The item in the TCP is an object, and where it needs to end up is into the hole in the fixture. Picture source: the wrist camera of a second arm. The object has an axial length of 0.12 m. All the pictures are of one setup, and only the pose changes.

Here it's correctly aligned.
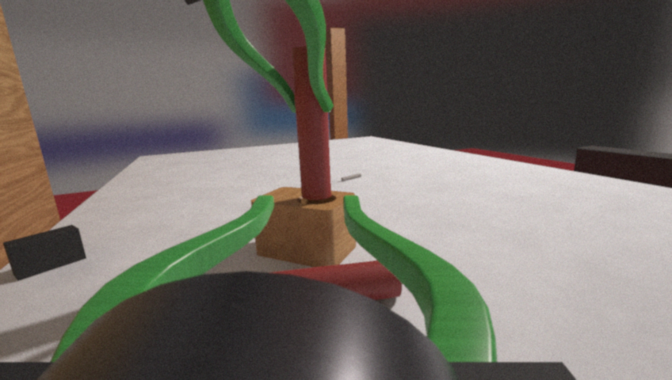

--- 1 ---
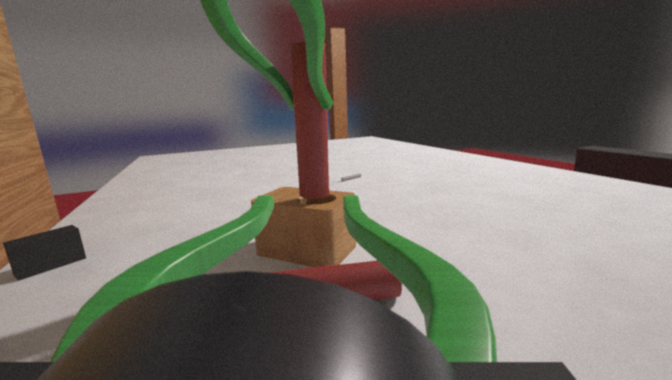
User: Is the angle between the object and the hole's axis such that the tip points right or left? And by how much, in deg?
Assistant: 0.6° left
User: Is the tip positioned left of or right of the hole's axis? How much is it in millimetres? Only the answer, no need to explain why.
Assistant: 1.7 mm left
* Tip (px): [314, 193]
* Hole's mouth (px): [316, 198]
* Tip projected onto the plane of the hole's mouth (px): [314, 199]
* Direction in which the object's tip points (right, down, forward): [0.03, 0.94, 0.33]

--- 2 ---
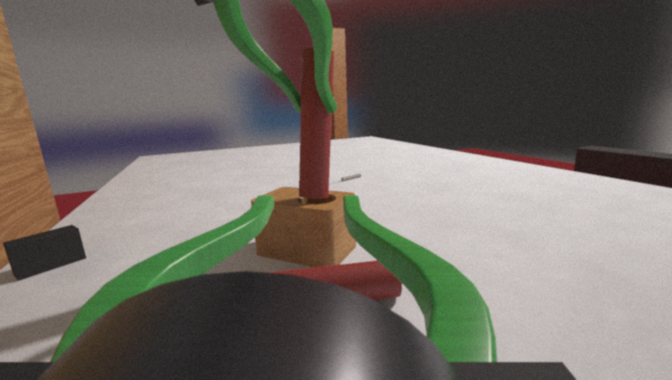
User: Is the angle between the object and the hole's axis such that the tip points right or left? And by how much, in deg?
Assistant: 5.0° left
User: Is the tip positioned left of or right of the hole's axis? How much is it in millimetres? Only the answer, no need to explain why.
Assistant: 2.5 mm left
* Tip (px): [313, 195]
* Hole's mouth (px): [316, 198]
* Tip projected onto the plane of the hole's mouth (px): [313, 199]
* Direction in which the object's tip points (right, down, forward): [-0.04, 0.99, 0.16]

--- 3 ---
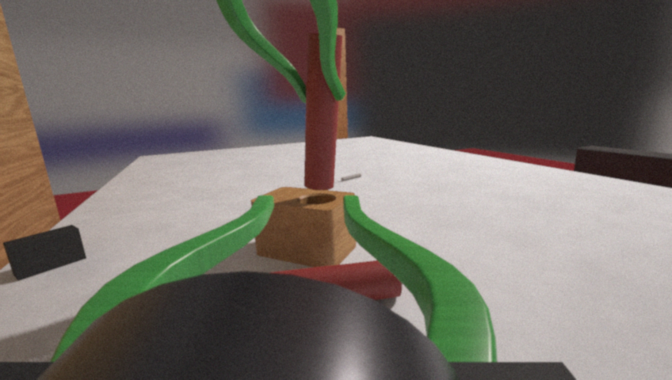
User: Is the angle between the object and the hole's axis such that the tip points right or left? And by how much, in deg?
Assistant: 5.1° left
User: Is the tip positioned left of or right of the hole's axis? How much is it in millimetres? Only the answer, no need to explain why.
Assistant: 2.6 mm right
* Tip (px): [318, 185]
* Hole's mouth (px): [316, 198]
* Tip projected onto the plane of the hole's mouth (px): [319, 198]
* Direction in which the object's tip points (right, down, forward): [-0.05, 0.94, 0.33]

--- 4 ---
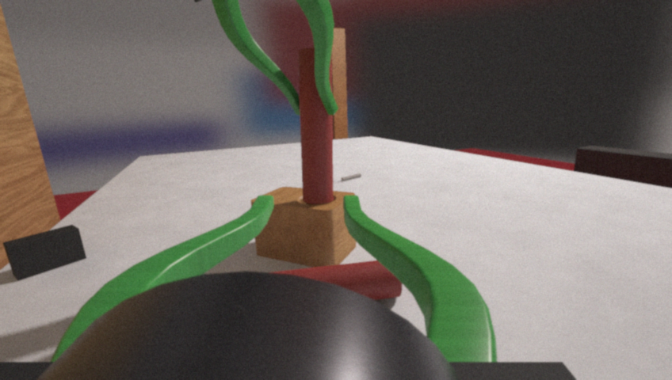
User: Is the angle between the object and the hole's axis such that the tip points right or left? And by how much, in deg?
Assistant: 1.8° left
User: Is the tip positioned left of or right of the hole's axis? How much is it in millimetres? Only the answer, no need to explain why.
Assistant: 1.2 mm right
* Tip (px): [318, 200]
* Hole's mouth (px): [316, 198]
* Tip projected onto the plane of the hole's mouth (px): [318, 200]
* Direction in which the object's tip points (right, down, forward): [0.01, 0.97, 0.22]
